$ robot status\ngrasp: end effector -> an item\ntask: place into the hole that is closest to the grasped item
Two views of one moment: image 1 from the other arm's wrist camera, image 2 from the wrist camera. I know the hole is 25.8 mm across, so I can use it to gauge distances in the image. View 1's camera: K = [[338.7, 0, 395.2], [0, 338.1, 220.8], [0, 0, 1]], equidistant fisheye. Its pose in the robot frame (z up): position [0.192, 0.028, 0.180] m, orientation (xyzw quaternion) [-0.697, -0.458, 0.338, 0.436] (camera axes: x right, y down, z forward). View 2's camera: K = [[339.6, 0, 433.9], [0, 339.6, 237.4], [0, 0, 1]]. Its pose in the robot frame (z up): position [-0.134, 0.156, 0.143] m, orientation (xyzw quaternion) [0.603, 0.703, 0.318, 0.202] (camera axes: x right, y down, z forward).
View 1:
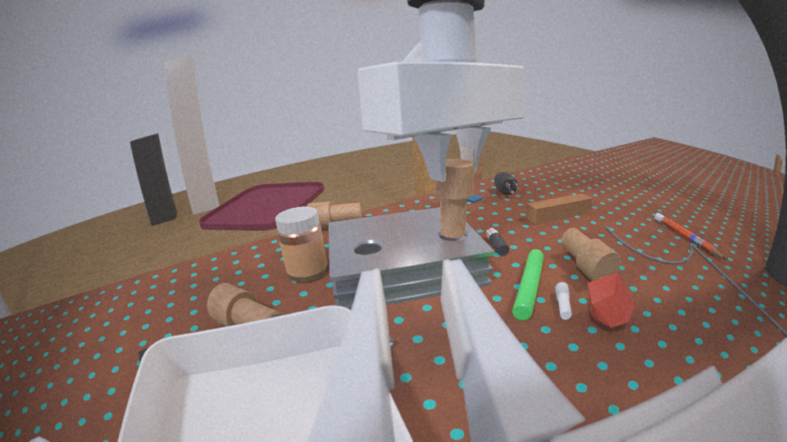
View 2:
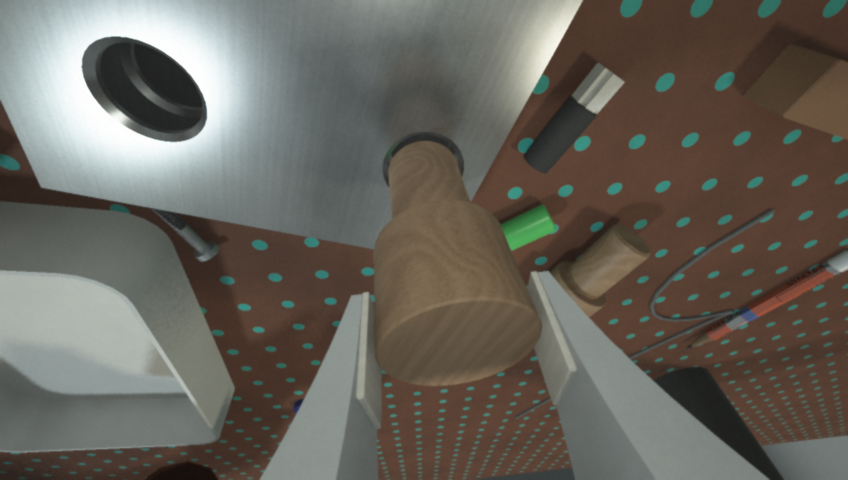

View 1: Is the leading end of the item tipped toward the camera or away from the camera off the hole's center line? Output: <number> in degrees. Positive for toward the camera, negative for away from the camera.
1
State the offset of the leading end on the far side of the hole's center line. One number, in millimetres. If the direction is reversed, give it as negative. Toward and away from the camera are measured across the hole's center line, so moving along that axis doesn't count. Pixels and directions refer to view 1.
-0.1
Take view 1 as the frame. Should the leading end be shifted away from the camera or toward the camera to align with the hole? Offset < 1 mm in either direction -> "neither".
neither
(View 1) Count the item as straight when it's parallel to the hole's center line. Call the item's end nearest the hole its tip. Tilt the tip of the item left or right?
Right
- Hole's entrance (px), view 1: (453, 234)
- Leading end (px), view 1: (452, 233)
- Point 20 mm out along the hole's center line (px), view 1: (453, 215)
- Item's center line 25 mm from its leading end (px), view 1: (453, 209)
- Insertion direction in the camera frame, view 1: [0.07, 0.92, 0.39]
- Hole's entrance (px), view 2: (423, 170)
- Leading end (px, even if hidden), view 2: (422, 170)
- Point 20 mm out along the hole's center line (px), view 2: (428, 204)
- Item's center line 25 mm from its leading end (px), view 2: (432, 214)
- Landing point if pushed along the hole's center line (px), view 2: (422, 169)
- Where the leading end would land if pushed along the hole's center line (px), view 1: (452, 234)
